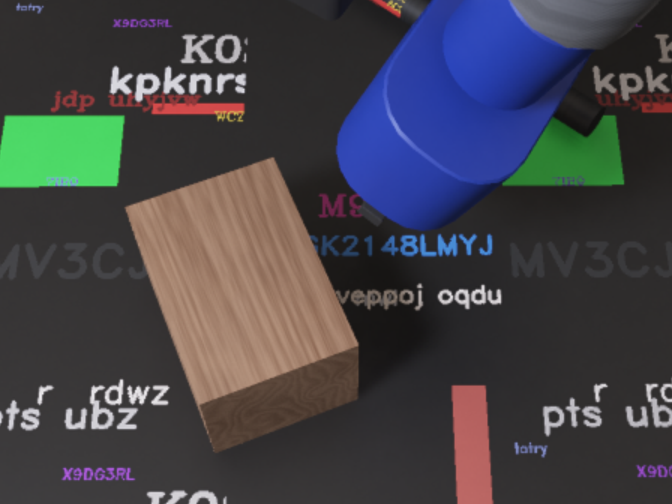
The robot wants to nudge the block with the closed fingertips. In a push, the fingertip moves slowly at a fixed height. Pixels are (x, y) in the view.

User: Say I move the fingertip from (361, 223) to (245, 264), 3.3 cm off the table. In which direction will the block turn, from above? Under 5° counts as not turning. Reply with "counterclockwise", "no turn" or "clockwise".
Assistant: counterclockwise
